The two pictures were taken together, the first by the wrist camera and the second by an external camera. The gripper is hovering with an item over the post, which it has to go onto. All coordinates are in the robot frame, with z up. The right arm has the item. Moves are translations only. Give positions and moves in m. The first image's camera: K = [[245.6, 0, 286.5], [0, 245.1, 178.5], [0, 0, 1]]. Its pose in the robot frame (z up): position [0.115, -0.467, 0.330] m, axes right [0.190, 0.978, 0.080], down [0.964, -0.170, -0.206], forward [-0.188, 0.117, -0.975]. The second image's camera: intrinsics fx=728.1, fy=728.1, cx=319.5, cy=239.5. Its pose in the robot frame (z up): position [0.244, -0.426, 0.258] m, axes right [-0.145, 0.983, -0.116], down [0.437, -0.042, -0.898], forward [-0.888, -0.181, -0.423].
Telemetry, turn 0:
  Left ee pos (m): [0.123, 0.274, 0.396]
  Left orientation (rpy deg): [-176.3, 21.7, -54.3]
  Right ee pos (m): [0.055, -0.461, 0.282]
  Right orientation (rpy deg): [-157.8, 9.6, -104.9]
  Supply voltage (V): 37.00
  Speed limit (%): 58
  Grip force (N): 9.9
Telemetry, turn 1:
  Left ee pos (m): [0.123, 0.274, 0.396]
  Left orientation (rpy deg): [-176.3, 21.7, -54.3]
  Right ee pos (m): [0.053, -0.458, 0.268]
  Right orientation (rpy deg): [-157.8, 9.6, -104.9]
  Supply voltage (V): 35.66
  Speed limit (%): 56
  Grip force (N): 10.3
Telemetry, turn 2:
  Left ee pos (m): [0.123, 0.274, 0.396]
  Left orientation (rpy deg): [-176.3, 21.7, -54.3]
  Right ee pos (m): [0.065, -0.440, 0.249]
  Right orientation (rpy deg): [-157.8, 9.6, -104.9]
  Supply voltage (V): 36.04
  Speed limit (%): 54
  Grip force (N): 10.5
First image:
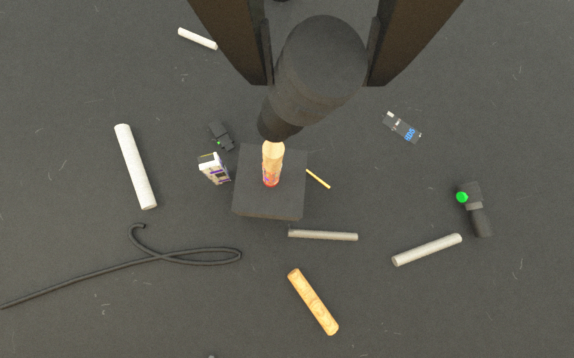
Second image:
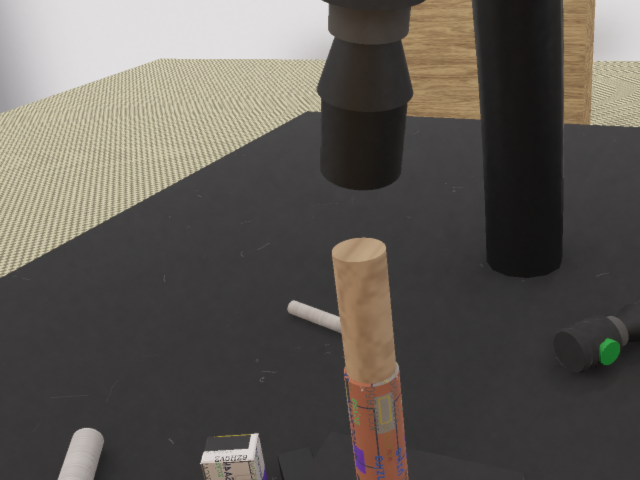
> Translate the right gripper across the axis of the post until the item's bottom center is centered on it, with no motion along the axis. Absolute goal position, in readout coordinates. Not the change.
[0.073, -0.442, 0.249]
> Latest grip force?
10.5 N
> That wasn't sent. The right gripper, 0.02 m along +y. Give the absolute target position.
[0.065, -0.420, 0.249]
